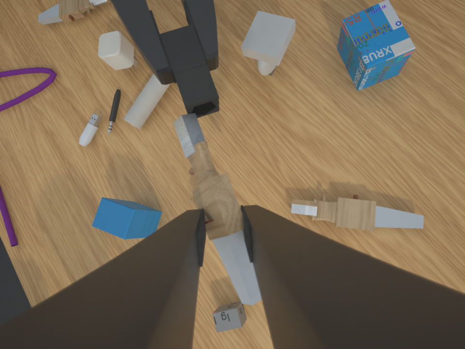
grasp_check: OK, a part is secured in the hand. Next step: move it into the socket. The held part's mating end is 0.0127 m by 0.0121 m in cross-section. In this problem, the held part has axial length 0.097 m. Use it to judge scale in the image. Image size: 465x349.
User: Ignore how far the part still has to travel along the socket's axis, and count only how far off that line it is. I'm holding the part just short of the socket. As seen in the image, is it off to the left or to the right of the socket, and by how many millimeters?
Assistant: To the left, 10.9 mm
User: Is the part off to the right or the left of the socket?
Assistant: It's off to the left.
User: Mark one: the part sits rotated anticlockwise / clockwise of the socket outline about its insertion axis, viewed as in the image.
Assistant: clockwise
